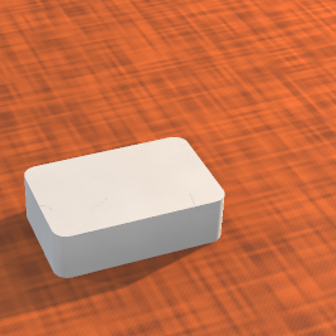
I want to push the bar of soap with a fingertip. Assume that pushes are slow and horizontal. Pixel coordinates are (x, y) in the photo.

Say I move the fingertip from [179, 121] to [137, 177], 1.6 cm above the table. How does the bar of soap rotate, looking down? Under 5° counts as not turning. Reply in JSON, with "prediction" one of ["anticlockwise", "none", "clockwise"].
{"prediction": "clockwise"}
